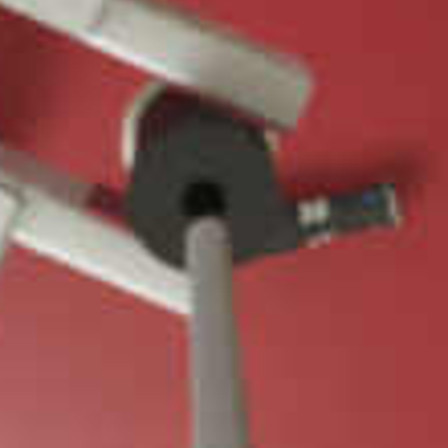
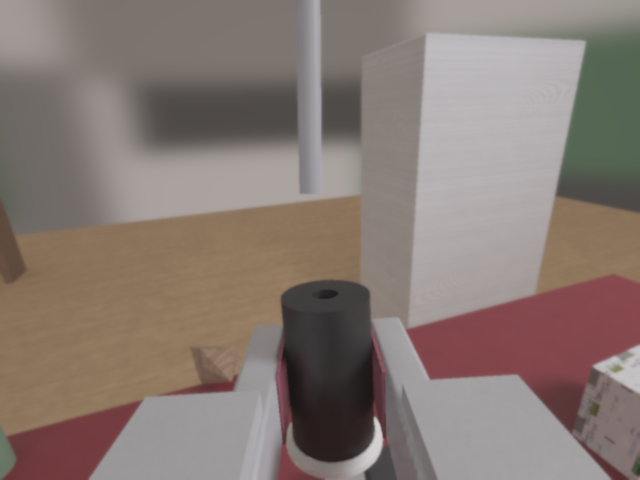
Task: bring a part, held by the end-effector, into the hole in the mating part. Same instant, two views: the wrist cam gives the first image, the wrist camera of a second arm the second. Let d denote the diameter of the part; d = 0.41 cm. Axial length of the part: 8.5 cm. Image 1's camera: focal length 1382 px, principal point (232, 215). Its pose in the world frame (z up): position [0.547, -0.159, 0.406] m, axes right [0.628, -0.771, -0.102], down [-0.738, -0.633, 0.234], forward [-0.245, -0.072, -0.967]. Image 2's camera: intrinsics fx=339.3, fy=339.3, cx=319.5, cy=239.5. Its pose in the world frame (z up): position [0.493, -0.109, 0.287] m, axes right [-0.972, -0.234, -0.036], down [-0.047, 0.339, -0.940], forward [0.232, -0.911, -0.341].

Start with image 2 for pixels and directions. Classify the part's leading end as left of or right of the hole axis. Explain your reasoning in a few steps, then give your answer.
Tip at (310, 193), hole at (325, 294)
Gap along the axis ≈ 20.2 mm
Pushed straight in, it lands at (317, 295)
Its miss has a component of 7.9 px left
Scale that way ≈ 5.02 px/mm
Offset = 7.9 / 5.02 = 1.6 mm
Answer: left
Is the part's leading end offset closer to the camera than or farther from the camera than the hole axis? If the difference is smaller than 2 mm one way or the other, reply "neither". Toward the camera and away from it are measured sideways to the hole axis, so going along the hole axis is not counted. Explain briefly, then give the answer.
Image 2: tip at (310, 193), hole at (325, 294)
Image 1: tip at (207, 237), hole at (204, 201)
Let g be the gap along the axis, d the offset away from image 2's camera, and s the offset to the right in image 2
s ≈ -1.6 mm
In image 2 it looks 18.6 mm out along the axis: 0.93 g + 0.36 d = 18.6
In image 1 it looks 0.1 mm across the axis (right is positive): 0.89 d - 0.46 s = 0.1
Solving: g = 20.3 mm, d = -0.7 mm
Answer: neither
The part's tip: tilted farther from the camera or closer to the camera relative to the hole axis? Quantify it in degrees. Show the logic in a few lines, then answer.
If it were straight, the part would be seen about 86° from end-on
It's seen about 88° from end-on
Its tail end leans 88 - 86 = 2° farther from the camera, so its tip points closer to the camera
Answer: 2° closer
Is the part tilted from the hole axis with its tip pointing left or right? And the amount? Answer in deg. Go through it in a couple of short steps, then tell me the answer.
Tip at (310, 193)
30 mm back along its center line: (308, 16)
If it were straight, that would be at (298, 14)
The difference has a component of 9.8 px right
At about 5.9 px/mm, that's 9.8 / 5.9 = 1.7 mm
Its tail end leans asin(1.7 / 30) = 3° that way, so its tip points left
Answer: 3° left
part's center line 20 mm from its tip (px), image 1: (213, 317)
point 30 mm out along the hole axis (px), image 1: (210, 285)
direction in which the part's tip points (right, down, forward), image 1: [-0.04, -0.33, 0.94]
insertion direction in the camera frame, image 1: [-0.04, -0.27, 0.96]
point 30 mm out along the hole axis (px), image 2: (315, 138)
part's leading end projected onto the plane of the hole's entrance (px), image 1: (204, 186)
